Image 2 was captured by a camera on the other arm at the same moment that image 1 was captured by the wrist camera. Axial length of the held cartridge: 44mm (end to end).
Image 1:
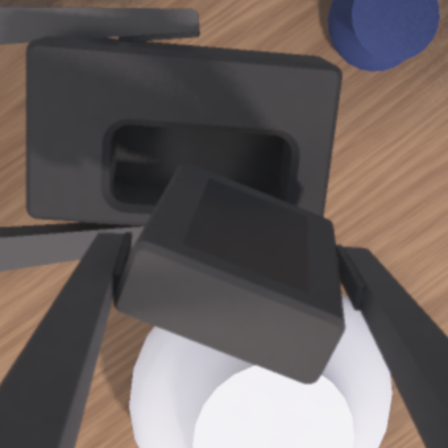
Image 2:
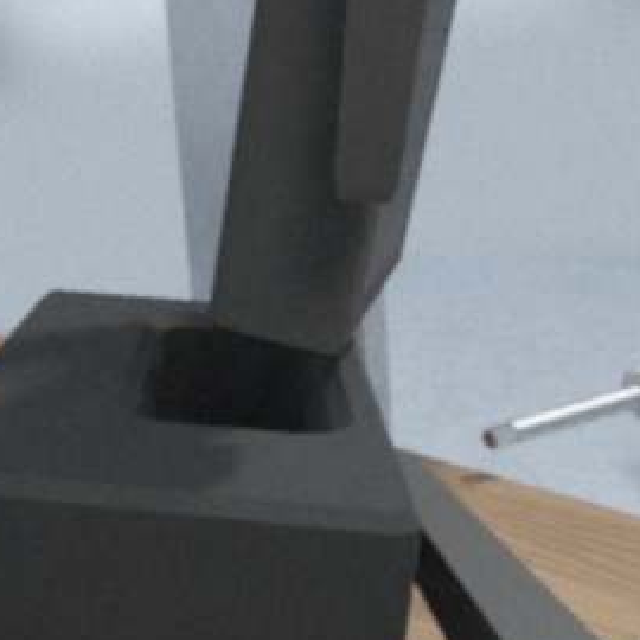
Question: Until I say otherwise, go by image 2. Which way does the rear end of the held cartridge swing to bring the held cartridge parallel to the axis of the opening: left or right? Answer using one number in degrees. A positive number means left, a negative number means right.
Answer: +4
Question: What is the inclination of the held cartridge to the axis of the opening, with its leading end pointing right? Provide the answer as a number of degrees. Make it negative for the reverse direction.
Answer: -4
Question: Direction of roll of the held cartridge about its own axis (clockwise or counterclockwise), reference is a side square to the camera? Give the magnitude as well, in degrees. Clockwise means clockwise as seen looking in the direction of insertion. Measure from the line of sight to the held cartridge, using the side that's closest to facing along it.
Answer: clockwise, 11°
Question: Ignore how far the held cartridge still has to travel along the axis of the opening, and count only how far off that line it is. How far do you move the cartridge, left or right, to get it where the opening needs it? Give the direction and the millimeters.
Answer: 8.3 mm left
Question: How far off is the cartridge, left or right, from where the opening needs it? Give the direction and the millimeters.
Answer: 8.3 mm right
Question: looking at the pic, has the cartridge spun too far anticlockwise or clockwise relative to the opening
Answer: clockwise
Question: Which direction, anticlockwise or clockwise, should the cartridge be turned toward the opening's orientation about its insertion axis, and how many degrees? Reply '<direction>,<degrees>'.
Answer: anticlockwise,16
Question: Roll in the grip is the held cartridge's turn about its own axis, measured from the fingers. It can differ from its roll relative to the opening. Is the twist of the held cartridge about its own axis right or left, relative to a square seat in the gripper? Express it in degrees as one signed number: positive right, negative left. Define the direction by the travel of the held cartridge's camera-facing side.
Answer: -16
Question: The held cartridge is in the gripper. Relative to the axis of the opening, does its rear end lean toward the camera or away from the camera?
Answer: toward
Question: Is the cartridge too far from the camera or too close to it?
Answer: Too far from the camera, by 12.4 mm.
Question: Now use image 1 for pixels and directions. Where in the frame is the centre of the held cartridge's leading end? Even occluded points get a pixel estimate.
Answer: (247, 217)
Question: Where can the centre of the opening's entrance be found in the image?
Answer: (200, 171)
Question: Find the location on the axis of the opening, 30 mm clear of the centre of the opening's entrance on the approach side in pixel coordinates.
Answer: (201, 214)
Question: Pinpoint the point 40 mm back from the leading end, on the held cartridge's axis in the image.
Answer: (229, 305)
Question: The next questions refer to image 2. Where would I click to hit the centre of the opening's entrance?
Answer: (236, 361)
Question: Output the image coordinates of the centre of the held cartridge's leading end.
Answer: (311, 293)
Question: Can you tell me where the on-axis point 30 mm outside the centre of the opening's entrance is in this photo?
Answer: (258, 100)
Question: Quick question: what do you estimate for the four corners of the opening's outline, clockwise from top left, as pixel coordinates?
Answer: (163, 311), (313, 323), (338, 431), (129, 412)
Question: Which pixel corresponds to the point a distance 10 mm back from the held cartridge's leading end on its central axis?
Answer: (326, 217)
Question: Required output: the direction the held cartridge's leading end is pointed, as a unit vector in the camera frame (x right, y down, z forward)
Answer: [-0.11, 0.92, 0.39]
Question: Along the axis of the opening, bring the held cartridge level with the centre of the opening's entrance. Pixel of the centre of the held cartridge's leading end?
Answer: (307, 341)
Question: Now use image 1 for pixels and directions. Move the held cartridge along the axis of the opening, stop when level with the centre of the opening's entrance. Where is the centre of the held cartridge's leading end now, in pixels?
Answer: (245, 208)
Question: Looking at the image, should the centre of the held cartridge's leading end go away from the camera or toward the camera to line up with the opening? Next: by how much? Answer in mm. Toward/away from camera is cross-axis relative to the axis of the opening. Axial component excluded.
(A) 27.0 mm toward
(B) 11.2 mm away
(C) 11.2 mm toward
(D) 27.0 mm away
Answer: C
